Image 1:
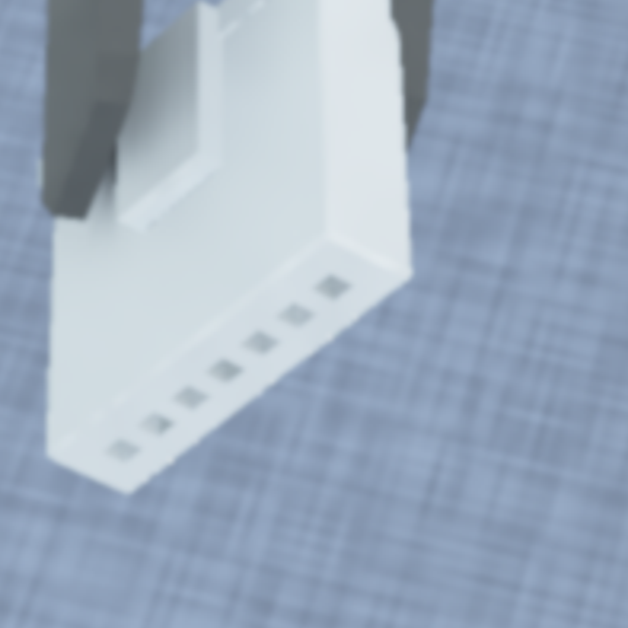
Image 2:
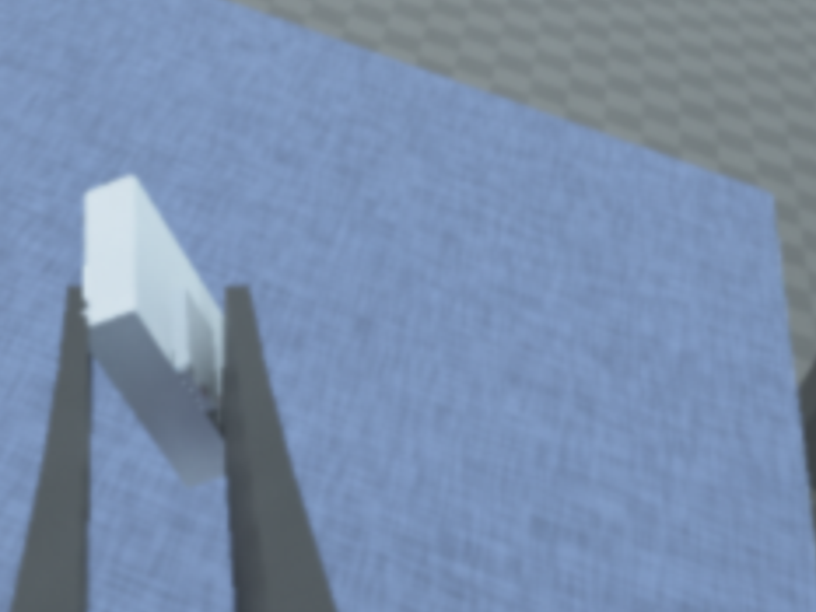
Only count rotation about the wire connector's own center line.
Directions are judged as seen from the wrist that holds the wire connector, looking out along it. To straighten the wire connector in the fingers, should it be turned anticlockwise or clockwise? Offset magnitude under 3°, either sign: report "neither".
Clockwise
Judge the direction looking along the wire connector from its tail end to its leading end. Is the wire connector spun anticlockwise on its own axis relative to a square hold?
Yes
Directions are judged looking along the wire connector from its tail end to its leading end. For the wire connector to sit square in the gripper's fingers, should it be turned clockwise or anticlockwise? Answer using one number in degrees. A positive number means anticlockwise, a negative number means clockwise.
-26
